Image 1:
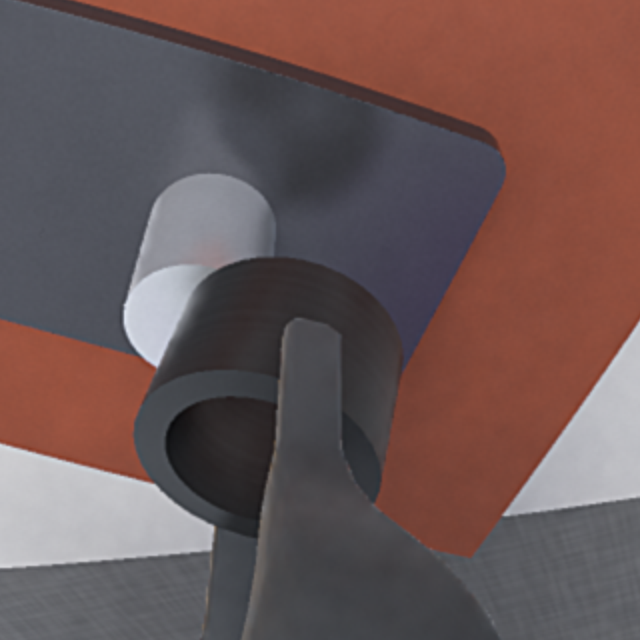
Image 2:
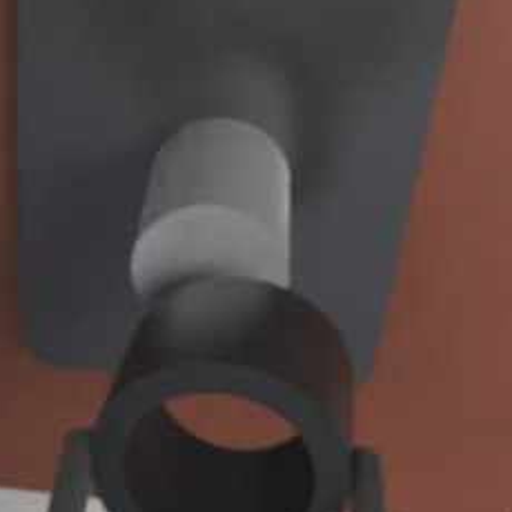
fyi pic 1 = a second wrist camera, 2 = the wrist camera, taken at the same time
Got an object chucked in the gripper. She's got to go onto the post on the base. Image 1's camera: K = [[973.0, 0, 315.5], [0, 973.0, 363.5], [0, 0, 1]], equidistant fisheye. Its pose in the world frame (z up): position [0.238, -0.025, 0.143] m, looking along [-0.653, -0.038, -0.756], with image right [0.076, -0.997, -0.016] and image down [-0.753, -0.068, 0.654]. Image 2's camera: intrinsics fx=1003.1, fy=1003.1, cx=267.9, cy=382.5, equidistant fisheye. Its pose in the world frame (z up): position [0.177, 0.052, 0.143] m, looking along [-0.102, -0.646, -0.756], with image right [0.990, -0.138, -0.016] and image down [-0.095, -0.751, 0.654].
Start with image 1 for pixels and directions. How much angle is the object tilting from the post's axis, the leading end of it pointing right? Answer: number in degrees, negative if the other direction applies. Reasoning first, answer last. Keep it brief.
Leading end at (290, 346)
10 mm back along its center line: (273, 402)
If it were straight, that would be at (287, 401)
The difference has a component of 14.0 px left
At about 8.55 px/mm, that's 14.0 / 8.55 = 1.6 mm
Its tail end leans asin(1.6 / 10) = 9° that way, so its leading end points right
Answer: 9
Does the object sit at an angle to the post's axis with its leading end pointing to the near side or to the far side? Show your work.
Leading end at (290, 346)
10 mm back along its center line: (273, 402)
If it were straight, that would be at (287, 401)
The difference has a component of 4.1 px to the far side
At about 6.26 px/mm, that's 4.1 / 6.26 = 0.7 mm
Its tail end leans asin(0.7 / 10) = 4° that way, so its leading end points to the near side
Answer: Near side
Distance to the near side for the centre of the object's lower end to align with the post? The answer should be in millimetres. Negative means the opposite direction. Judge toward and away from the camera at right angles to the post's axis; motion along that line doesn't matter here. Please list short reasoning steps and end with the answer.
Image 1: leading end at (290, 346), post at (195, 324)
Image 2: leading end at (239, 380), post at (210, 273)
Let g be the gap along the axis, d the offset away from image 1's camera, and s the offset to the right in image 1
s ≈ 12.4 mm
In image 1 it looks 0.6 mm out along the axis: 0.63 g + 0.77 d - 0.06 s = 0.6
In image 2 it looks 4.9 mm across the axis (right is positive): -0.98 d + 0.2 s = 4.9
Solving: g = 5.2 mm, d = -2.5 mm
Answer: -2.5
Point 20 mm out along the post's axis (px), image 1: (176, 433)
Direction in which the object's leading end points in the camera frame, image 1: [0.19, -0.67, 0.71]
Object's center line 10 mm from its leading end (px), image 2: (229, 425)
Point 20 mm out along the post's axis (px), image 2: (198, 383)
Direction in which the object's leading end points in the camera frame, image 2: [0.09, -0.52, 0.85]
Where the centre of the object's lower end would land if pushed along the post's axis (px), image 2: (241, 353)
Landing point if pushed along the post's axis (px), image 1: (292, 320)
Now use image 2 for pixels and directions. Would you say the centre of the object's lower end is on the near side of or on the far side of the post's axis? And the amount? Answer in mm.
11.8 mm to the far side
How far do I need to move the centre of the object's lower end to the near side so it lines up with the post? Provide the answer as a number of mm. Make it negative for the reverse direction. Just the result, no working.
11.8
